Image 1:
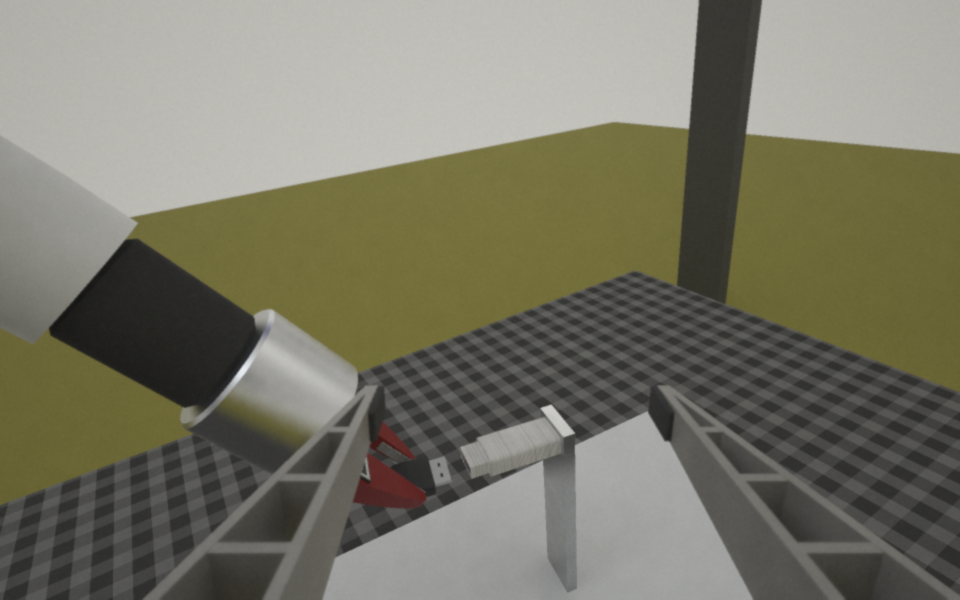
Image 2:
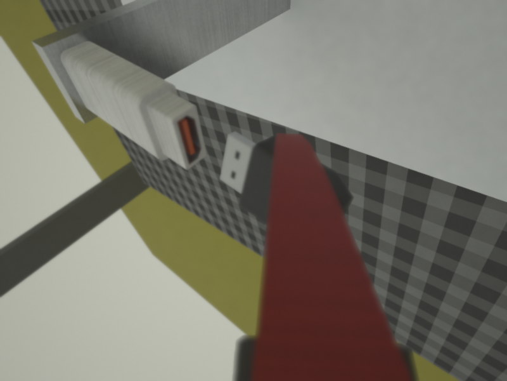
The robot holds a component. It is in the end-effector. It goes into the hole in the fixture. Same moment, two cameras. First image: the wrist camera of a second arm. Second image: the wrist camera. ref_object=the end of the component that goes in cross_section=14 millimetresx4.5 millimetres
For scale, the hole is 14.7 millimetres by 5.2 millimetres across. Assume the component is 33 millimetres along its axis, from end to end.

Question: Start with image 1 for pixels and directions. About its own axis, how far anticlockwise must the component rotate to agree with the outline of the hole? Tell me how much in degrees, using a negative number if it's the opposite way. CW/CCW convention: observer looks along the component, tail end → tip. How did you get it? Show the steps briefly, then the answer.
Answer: Across its tip, its midline runs from (445, 458) to (451, 481)
Matched to the hole, that would run from (445, 461) to (451, 479)
So it's rolled about 18° clockwise
So: 18
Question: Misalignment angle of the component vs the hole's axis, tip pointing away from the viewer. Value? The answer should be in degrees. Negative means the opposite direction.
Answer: -3
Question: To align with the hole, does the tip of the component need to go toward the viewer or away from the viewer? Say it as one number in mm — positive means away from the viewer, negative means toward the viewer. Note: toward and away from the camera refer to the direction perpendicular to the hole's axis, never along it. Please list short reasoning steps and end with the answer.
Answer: Image 1: tip at (448, 469), hole at (465, 462)
Image 2: tip at (228, 154), hole at (190, 139)
Let g be the gap along the axis, d the offset away from image 1's camera, and s the offset downward in image 1
s ≈ 0.9 mm
In image 1 it looks 9.8 mm out along the axis: 0.98 g + 0.18 d = 9.8
In image 2 it looks 10.4 mm out along the axis: 0.76 g + 0.64 d - 0.11 s = 10.4
Solving: g = 8.9 mm, d = 5.8 mm
So: -5.8
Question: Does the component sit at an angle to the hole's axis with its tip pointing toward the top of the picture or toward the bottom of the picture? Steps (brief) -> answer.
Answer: Tip at (448, 469)
20 mm back along its center line: (411, 480)
If it were straight, that would be at (411, 481)
The difference has a component of 1.5 px toward the top of the picture
At about 2.01 px/mm, that's 1.5 / 2.01 = 0.7 mm
Its tail end leans asin(0.7 / 20) = 2° that way, so its tip points toward the bottom of the picture
So: Down
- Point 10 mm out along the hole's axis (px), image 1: (447, 468)
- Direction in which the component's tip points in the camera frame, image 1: [0.96, -0.20, 0.21]
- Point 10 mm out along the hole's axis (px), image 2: (217, 156)
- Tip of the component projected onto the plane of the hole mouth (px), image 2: (205, 140)
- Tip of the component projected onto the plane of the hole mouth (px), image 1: (464, 464)
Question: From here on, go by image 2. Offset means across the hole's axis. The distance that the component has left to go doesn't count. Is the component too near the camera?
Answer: No
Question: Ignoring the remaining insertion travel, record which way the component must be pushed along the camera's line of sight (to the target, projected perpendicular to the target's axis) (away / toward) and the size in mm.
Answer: Toward, 5.6 mm
